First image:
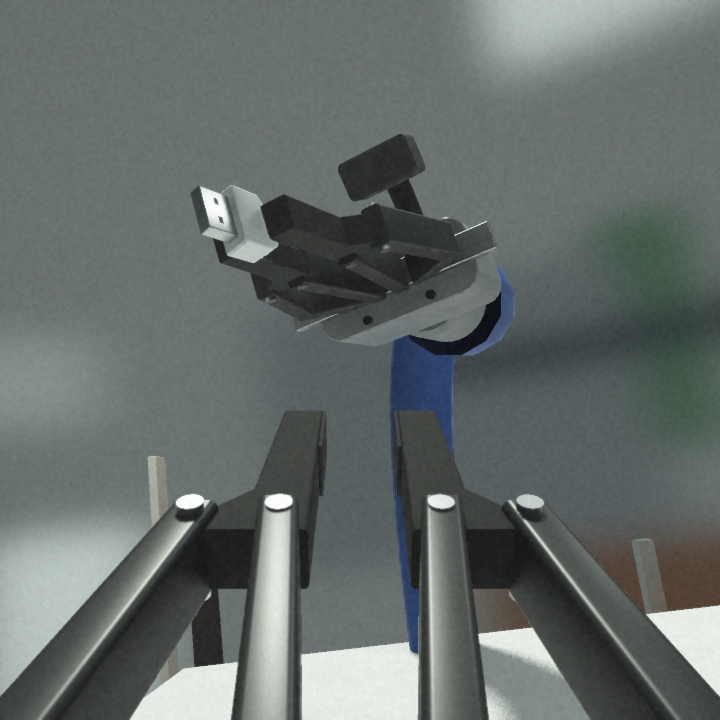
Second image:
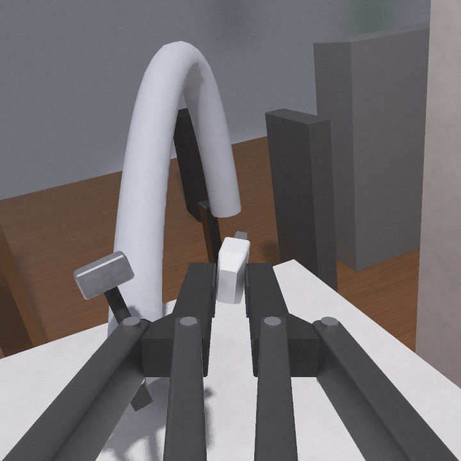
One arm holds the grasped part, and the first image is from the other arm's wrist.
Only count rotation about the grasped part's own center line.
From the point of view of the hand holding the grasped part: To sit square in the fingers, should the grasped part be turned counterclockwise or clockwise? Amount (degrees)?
Counterclockwise, 5°
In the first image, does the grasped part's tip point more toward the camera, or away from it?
Toward
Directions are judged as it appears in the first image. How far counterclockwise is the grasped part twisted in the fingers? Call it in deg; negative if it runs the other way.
5
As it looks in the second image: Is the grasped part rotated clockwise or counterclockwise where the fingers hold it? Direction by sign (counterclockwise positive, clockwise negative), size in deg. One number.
-5
